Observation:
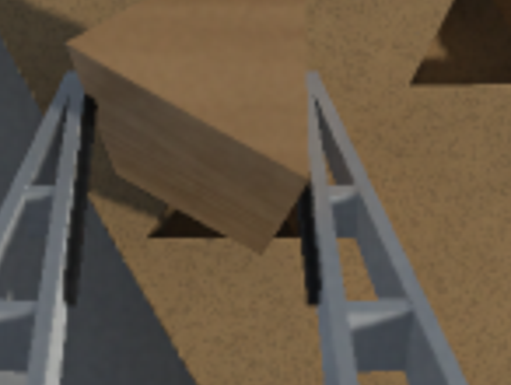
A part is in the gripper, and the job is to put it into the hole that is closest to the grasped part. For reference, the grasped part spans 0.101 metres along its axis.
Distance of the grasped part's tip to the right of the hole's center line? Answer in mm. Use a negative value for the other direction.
-4
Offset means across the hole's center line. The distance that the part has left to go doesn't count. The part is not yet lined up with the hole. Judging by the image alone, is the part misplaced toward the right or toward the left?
Toward the left
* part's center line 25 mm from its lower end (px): x=214, y=152
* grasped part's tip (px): x=212, y=174
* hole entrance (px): x=232, y=189
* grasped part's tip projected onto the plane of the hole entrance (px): x=211, y=180
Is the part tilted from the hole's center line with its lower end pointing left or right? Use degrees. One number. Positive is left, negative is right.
0
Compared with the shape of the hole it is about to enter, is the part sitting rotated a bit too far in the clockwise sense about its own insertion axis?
Yes
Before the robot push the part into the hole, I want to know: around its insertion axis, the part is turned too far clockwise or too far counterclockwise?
Too far clockwise
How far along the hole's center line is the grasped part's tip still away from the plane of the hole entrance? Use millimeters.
Hard to tell from nearly end-on: roughly 3 to 30 mm. A look from the side would settle it.
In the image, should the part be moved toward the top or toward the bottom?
Bottom
